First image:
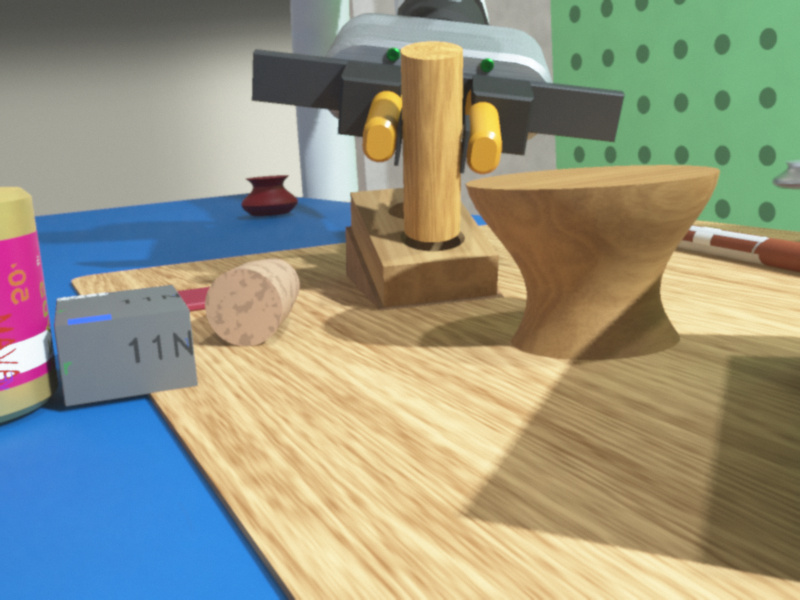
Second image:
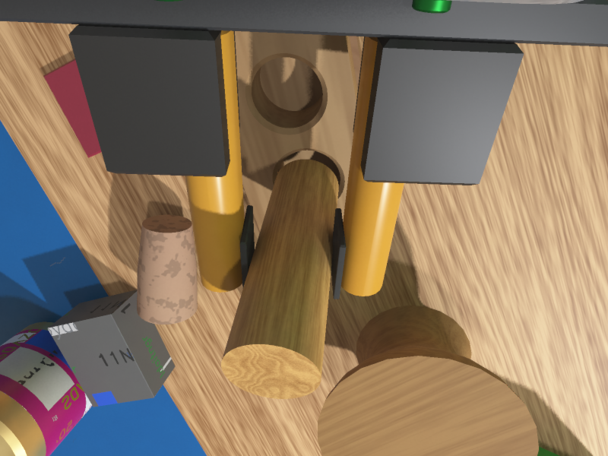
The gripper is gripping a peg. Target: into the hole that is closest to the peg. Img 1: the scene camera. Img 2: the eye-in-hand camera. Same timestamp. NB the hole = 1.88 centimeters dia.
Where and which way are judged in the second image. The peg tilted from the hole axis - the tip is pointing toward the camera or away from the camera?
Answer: toward
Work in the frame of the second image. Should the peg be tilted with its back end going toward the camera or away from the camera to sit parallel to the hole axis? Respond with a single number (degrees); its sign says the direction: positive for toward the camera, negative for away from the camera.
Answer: +3
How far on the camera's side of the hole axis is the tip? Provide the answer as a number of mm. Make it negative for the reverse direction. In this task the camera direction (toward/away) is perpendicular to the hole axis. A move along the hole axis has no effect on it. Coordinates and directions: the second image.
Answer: -0.1
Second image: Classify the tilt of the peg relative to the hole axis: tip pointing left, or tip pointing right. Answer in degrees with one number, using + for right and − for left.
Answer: 0
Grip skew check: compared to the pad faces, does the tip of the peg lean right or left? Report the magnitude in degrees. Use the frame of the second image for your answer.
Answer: right, 7°
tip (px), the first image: (432, 229)
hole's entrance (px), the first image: (432, 237)
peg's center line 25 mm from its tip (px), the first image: (431, 158)
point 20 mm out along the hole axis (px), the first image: (433, 180)
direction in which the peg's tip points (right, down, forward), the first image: [0.02, 0.86, 0.52]
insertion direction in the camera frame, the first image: [0.01, 0.88, 0.48]
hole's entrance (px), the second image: (308, 181)
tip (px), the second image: (306, 186)
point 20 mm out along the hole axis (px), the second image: (300, 221)
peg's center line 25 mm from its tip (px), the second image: (295, 245)
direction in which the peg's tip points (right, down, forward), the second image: [0.12, -0.65, 0.75]
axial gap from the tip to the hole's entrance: 3.0 mm
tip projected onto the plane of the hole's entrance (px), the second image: (307, 181)
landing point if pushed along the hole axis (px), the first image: (431, 237)
